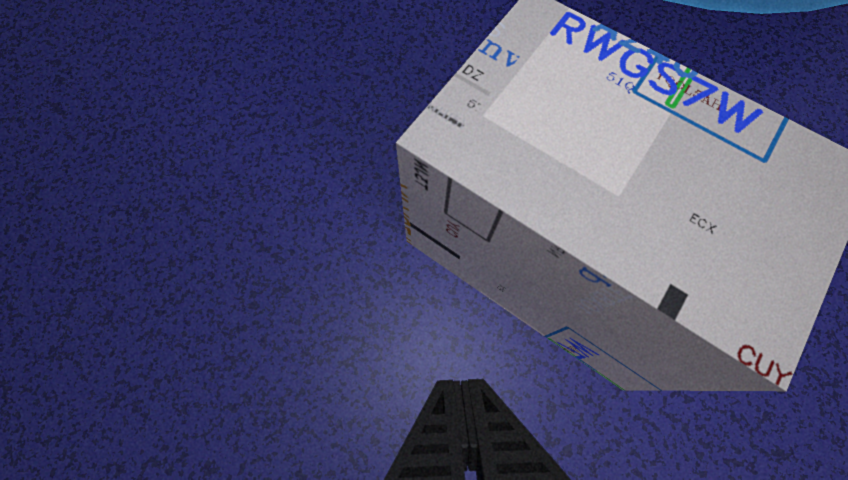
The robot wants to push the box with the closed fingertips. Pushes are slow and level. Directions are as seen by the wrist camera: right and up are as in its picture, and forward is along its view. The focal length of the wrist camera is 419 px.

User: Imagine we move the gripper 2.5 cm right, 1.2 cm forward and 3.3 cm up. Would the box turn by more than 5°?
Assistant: No

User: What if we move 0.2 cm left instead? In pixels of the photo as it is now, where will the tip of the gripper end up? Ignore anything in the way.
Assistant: [453, 392]
